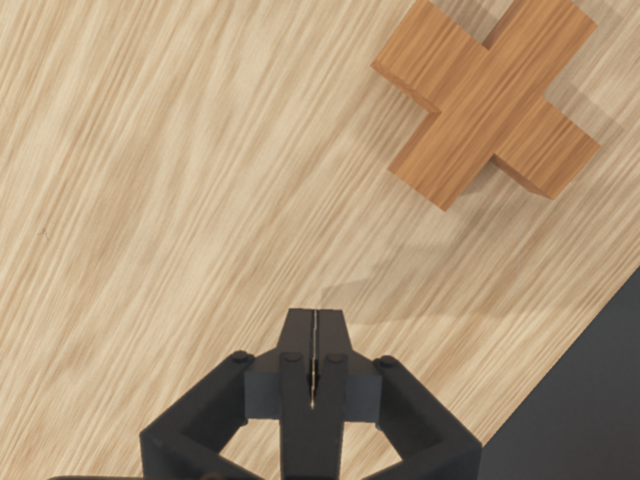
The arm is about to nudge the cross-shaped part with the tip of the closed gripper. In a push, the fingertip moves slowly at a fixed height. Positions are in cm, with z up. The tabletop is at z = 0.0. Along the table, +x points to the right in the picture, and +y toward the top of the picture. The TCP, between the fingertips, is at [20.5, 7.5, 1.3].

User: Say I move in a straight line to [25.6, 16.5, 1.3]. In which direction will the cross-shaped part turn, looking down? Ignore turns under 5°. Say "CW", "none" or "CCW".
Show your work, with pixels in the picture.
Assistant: The push goes from [315, 327] to [470, 75].
In the picture, it goes mostly up.
The center of mass is at [481, 104]. Projected to the push's height, it's at [486, 104].
The push's line passes left of the center of mass.
Pushing up, left of the center of mass, turns it clockwise.
Answer: CW
